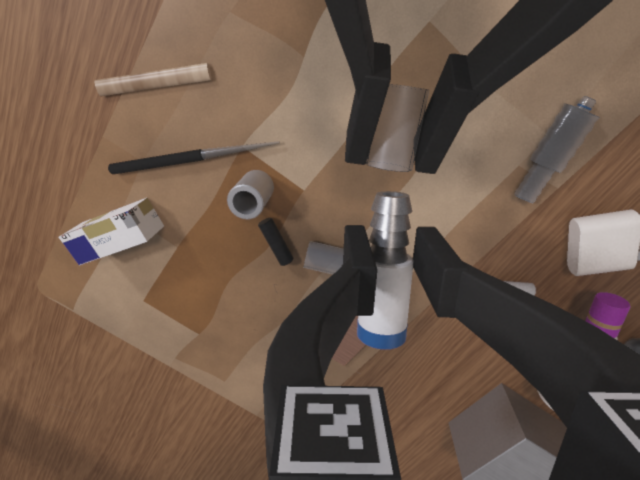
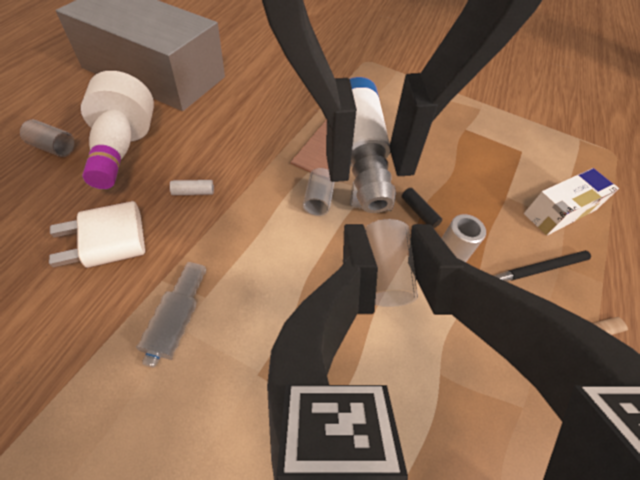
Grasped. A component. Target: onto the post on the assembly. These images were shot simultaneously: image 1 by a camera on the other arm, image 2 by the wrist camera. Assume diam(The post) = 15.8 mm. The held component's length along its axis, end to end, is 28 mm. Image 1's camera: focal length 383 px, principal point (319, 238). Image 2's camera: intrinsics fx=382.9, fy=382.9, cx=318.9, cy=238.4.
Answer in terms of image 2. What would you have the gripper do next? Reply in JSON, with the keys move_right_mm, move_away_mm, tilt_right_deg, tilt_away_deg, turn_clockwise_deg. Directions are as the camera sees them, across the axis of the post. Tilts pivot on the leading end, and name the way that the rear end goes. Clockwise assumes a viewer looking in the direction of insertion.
{"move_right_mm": -0.9, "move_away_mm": -4.4, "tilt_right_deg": 5, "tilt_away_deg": 4, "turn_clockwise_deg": 0}
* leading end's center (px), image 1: (387, 166)
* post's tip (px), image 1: (392, 194)
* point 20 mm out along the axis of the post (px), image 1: (397, 140)
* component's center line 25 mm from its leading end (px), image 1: (401, 97)
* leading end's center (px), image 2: (385, 231)
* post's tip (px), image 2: (377, 205)
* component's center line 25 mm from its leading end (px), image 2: (391, 289)
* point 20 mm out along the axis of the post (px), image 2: (387, 250)
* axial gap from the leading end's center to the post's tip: 9.9 mm
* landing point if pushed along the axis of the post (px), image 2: (381, 209)
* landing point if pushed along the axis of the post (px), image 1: (385, 192)
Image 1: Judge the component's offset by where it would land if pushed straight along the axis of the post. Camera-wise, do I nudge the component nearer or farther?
nearer
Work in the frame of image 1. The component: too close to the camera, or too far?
Too far
